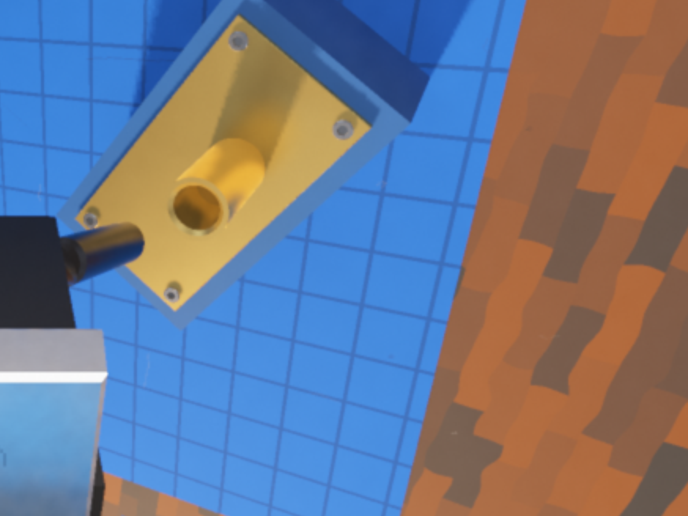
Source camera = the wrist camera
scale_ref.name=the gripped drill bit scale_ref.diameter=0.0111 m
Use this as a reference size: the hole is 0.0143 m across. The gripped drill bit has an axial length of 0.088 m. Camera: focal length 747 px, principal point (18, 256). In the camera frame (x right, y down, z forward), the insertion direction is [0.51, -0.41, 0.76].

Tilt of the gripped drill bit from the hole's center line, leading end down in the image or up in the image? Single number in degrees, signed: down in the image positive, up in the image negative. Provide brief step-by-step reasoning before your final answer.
Leading end at (125, 241)
30 mm back along its center line: (79, 256)
If it were straight, that would be at (74, 291)
The difference has a component of 33.1 px up in the image
At about 3.75 px/mm, that's 33.1 / 3.75 = 8.8 mm
Its back end leans asin(8.8 / 30) = 17° that way, so its leading end points down in the image
So: 17

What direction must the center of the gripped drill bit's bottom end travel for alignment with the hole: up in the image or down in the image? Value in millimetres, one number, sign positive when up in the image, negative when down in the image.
-1.6
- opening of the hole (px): (194, 209)
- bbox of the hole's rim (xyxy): [171, 186, 218, 231]
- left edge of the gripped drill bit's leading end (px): (110, 238)
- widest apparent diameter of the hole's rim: 49 px
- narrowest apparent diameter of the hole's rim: 43 px
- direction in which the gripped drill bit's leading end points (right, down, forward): [0.48, -0.13, 0.87]
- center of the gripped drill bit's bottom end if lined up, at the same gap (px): (153, 254)
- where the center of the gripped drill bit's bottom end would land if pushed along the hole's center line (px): (170, 198)
